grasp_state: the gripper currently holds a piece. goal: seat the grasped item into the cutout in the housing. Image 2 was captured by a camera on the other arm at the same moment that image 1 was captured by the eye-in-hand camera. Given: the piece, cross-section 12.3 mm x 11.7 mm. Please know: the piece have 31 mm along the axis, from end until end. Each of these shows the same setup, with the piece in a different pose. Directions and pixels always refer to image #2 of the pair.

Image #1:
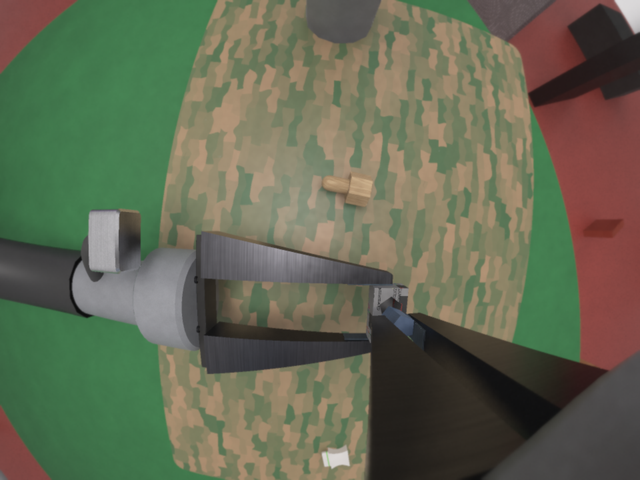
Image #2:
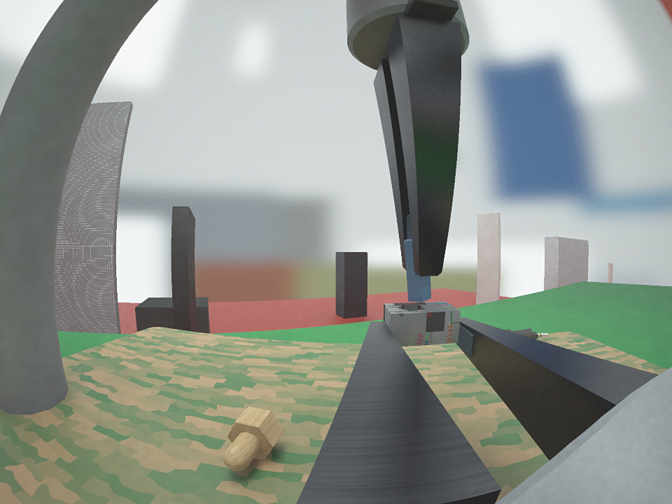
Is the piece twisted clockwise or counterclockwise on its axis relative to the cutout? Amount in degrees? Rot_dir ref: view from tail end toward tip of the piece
17.0° counterclockwise
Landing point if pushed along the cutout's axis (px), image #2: (418,307)

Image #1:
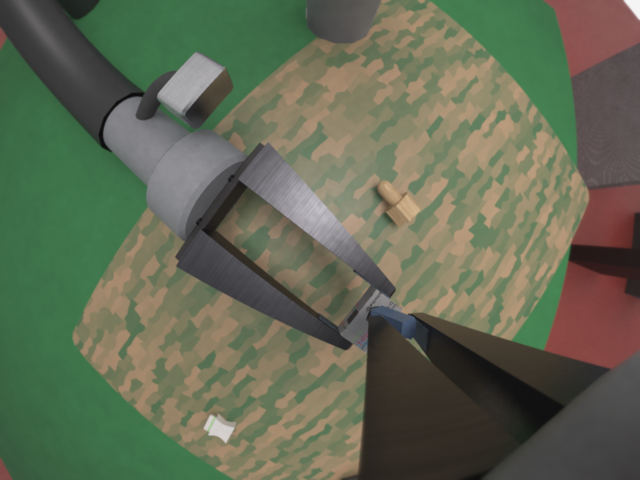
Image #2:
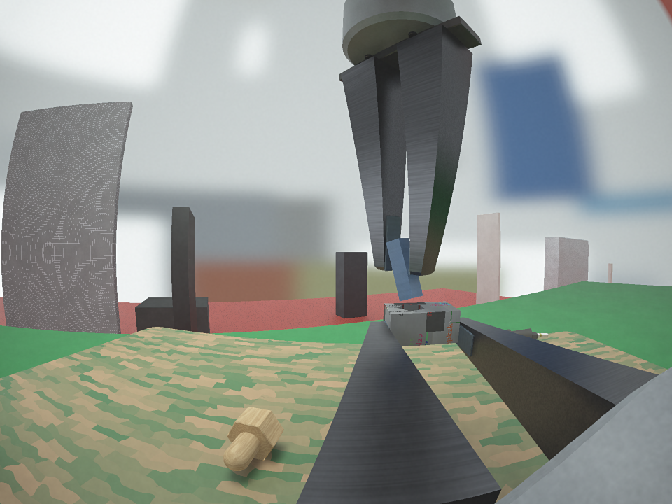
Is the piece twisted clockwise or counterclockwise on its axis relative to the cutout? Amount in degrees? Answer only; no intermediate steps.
15.4° counterclockwise
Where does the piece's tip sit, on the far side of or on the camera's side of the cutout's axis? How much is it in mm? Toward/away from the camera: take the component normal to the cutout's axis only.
2 mm to the camera's side
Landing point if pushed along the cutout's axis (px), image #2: (410,308)

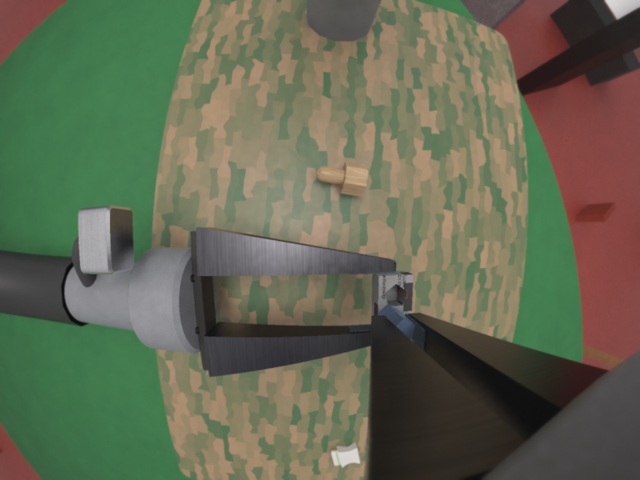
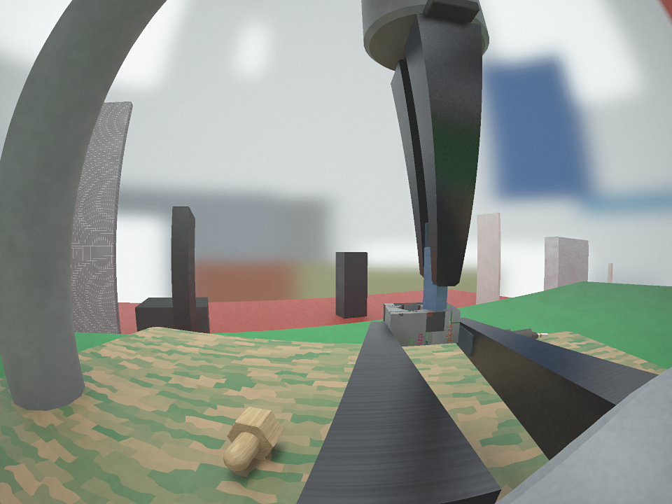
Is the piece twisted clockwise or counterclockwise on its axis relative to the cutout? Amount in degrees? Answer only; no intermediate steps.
6.5° counterclockwise
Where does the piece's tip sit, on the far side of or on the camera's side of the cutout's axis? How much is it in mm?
1 mm to the camera's side
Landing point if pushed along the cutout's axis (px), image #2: (434,308)
